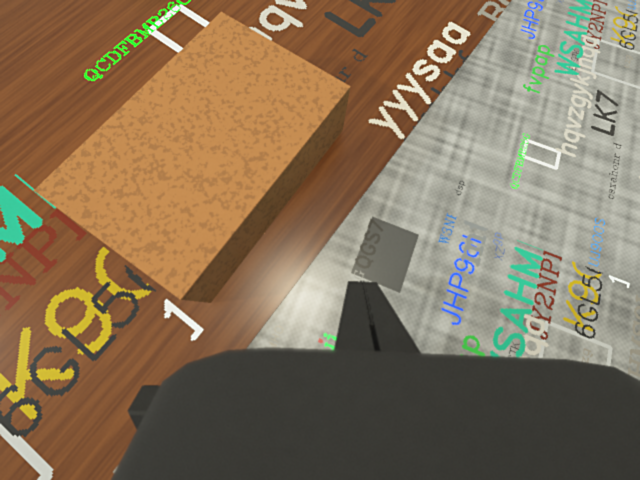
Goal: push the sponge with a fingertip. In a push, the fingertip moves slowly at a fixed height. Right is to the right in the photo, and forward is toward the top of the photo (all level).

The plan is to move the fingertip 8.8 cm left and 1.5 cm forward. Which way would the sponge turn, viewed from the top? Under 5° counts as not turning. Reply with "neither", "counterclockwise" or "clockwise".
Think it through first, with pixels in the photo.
The push goes from (361, 285) to (113, 241).
In the photo, it goes mostly left.
The center of mass is at (216, 155).
The push's line passes below the center of mass.
Pushing left, below the center of mass, turns it clockwise.
Answer: clockwise
